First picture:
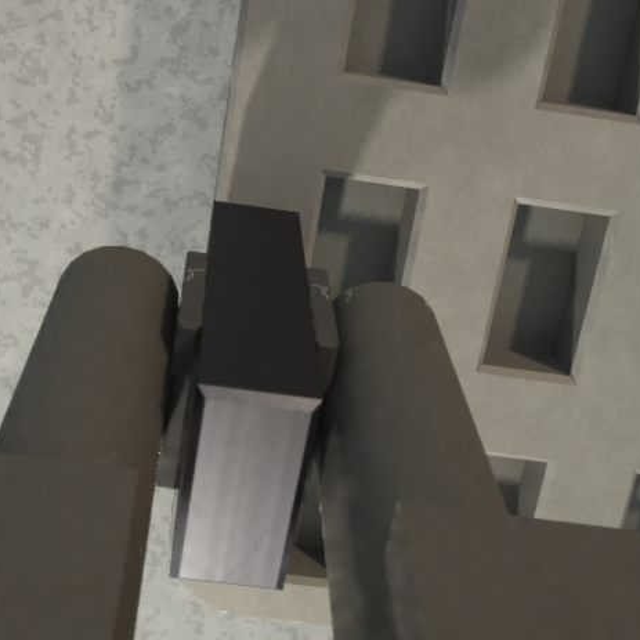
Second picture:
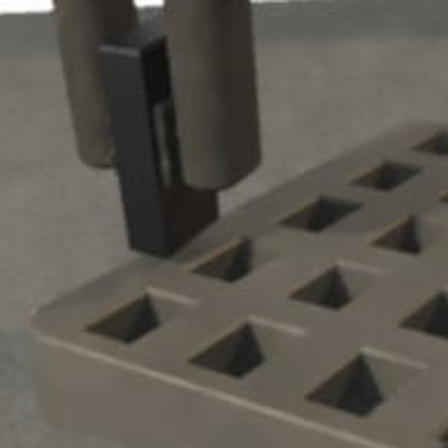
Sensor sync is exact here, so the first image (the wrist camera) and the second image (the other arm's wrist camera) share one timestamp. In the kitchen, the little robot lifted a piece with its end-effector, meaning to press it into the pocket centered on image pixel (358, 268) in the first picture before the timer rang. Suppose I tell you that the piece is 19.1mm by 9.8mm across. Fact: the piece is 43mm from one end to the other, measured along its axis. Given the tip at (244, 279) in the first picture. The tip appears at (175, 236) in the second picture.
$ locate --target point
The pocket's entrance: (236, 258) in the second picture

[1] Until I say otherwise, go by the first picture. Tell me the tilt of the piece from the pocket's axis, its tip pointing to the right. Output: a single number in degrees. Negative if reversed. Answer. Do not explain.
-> +4
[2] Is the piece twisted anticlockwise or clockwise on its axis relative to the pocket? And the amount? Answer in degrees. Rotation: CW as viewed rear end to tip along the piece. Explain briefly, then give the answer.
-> Across its tip, its midline runs from (209, 275) to (278, 284)
Matched to the pocket, that would run from (209, 275) to (278, 284)
So it's rolled about 0°
So: 0°
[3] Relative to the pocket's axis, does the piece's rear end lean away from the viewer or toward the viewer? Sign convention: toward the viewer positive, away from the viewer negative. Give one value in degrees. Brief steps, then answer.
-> Tip at (244, 279)
30 mm back along its center line: (243, 415)
If it were straight, that would be at (250, 369)
The difference has a component of 44.3 px away from the viewer
At about 10.33 px/mm, that's 44.3 / 10.33 = 4.3 mm
Its rear end leans asin(4.3 / 30) = 8° that way, so its tip points toward the viewer
So: -8
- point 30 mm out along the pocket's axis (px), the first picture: (399, 351)
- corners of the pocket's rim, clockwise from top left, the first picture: (326, 177), (421, 190), (388, 354), (298, 342)
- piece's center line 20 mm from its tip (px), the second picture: (164, 145)
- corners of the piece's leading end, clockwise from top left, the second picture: (134, 251), (184, 214), (215, 221), (166, 259)
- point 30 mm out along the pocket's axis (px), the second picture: (237, 111)
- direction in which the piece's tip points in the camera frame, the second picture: [0.12, 0.77, 0.63]
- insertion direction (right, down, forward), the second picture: [0.02, 0.85, 0.53]
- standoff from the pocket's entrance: 2.8 mm
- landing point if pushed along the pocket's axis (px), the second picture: (175, 249)
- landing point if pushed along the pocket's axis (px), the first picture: (243, 273)
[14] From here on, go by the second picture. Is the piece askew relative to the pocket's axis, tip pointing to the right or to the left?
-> right
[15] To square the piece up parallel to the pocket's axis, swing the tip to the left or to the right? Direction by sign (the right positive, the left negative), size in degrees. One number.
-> -5
